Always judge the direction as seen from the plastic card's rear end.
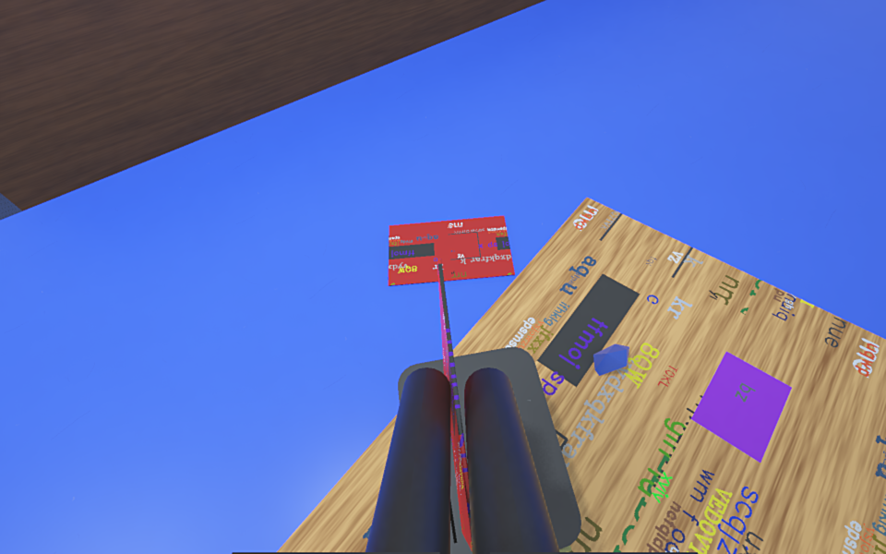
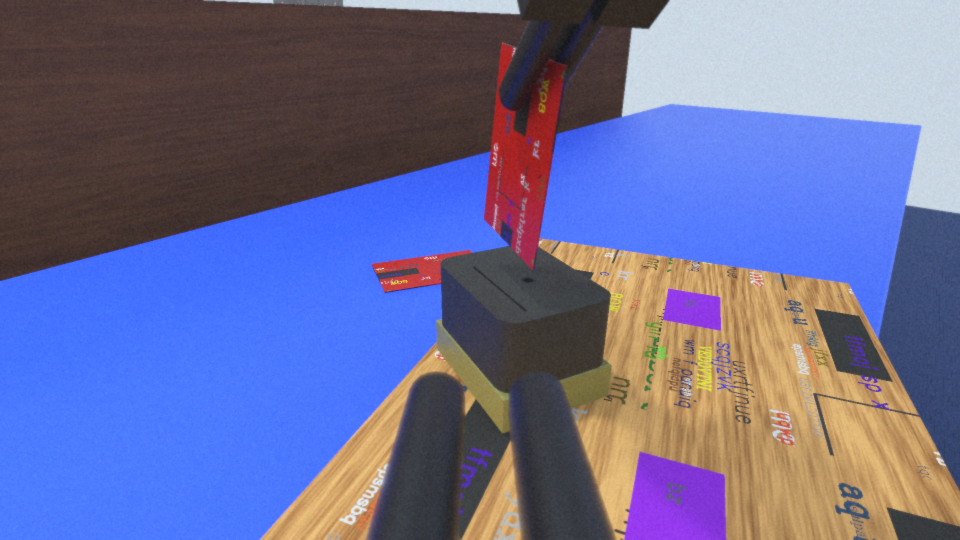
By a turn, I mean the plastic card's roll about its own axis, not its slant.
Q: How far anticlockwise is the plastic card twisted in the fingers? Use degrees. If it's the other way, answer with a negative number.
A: +7
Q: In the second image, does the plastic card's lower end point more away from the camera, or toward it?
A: away
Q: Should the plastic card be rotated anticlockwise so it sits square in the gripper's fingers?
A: no
